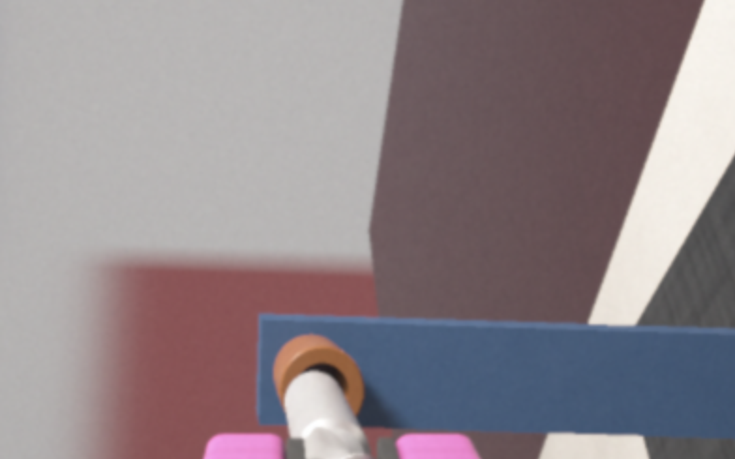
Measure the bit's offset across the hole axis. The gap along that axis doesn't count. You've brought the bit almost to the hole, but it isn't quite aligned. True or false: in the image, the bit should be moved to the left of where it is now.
False
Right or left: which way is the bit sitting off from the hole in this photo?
left
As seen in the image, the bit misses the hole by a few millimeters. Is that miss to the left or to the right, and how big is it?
To the left, 3.3 mm
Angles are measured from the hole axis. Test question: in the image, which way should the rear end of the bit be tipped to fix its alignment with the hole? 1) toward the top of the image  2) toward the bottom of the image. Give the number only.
1
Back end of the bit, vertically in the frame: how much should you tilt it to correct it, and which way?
2°, up
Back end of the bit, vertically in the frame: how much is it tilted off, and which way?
2°, down
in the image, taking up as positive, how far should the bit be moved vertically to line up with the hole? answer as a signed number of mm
-1.0 mm
